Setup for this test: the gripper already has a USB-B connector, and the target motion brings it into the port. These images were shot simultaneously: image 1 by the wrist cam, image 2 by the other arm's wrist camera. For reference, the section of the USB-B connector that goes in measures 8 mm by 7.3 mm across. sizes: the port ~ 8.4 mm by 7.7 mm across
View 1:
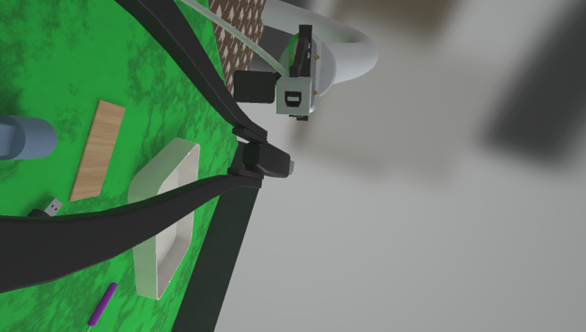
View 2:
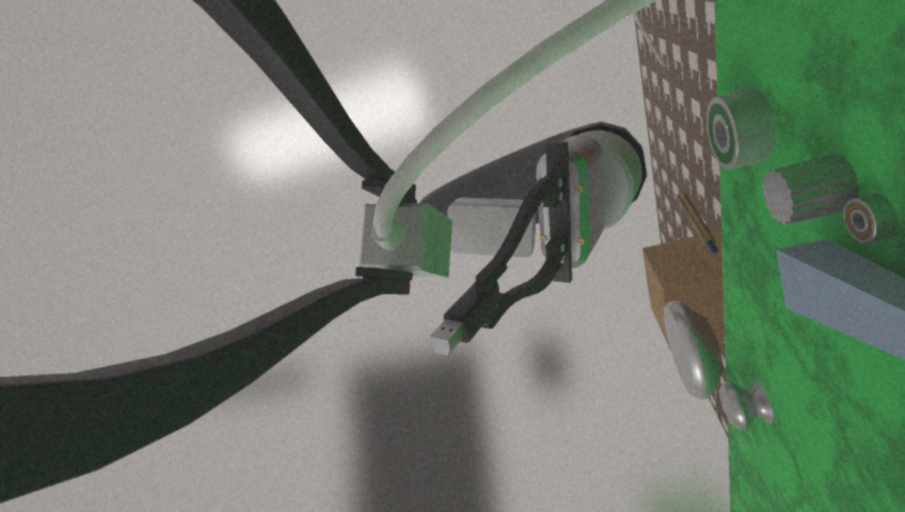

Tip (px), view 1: (286, 168)
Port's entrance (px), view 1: (293, 99)
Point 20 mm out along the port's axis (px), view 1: (289, 107)
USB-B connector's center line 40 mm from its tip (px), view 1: (257, 156)
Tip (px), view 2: (440, 346)
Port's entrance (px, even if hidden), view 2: (423, 248)
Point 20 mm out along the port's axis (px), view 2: (442, 256)
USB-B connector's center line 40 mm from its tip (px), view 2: (486, 294)
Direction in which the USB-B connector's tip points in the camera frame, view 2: [-0.47, 0.39, -0.79]
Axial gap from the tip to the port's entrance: 23 mm
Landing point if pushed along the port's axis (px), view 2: (417, 351)
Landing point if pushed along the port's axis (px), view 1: (291, 152)
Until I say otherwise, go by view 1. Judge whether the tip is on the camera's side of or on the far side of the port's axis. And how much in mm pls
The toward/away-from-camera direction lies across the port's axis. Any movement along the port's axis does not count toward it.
Far side, 31 mm
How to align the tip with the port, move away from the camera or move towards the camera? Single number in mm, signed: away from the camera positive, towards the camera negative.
-31
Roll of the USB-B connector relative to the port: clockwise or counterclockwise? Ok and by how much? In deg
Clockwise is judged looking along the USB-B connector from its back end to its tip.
Counterclockwise, 3°
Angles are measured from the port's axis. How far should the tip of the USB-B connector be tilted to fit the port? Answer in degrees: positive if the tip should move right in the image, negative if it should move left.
-21°
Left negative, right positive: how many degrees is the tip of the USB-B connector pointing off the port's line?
21°
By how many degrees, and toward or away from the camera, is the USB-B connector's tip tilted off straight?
28 degrees, away from the camera.
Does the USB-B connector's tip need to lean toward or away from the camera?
It needs to lean toward the camera.
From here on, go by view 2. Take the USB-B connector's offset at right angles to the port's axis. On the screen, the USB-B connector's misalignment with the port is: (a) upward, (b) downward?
(b) downward
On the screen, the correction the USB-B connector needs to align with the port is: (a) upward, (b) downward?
(a) upward
